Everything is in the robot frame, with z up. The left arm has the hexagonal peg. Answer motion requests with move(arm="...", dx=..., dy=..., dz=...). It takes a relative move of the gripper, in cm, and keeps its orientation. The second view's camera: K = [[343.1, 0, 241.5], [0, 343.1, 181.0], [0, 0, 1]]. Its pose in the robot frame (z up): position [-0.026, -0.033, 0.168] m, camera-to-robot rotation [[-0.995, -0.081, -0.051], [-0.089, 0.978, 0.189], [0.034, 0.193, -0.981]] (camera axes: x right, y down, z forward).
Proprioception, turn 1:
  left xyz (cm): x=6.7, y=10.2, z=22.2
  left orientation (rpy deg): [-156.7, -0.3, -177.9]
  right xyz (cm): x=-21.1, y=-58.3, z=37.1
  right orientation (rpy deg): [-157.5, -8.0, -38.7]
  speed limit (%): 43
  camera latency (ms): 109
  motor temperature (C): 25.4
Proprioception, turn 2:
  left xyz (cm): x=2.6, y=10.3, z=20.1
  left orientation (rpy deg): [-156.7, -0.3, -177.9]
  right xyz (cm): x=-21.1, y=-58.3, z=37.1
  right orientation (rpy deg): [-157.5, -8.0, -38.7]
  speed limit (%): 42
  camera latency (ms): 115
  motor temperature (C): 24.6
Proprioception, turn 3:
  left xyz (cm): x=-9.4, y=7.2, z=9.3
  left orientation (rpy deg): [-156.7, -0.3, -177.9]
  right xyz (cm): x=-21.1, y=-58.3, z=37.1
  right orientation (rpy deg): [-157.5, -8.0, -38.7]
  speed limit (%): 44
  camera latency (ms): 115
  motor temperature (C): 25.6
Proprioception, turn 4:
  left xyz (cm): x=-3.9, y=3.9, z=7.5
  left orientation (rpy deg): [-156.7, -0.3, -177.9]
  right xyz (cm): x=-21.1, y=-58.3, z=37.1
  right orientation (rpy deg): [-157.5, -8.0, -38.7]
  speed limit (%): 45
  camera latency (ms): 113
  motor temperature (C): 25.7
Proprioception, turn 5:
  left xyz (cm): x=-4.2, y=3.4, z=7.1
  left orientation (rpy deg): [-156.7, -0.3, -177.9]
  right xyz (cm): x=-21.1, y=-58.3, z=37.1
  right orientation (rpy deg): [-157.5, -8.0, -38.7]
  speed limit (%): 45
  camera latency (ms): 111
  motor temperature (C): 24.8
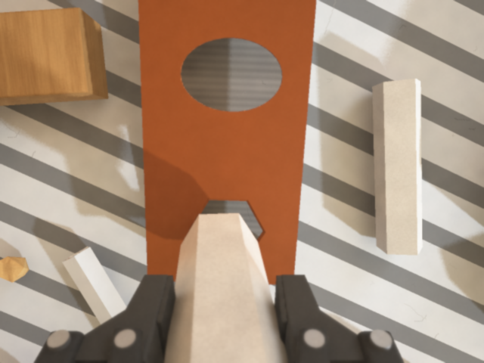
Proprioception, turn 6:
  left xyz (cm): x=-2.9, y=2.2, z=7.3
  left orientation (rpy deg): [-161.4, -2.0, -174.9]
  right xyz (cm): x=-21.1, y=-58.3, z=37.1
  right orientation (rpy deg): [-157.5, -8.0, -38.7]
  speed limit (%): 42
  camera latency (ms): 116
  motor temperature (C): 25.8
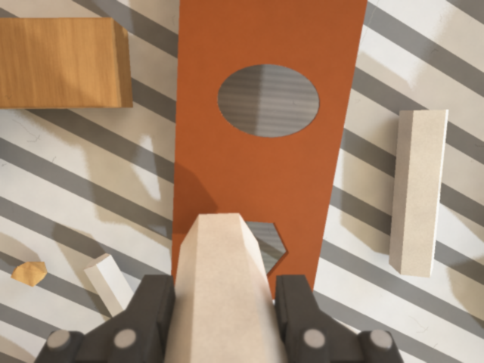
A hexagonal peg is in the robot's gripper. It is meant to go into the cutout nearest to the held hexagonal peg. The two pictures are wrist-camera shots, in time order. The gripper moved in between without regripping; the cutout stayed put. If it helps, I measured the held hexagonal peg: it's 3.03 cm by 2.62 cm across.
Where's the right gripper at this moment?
x=-21.1, y=-58.3, z=37.1

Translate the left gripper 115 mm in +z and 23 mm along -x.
move(arm="left", dx=-2.3, dy=0.0, dz=11.5)

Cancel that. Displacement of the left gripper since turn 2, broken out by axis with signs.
x=-5.5, y=-8.1, z=-12.8
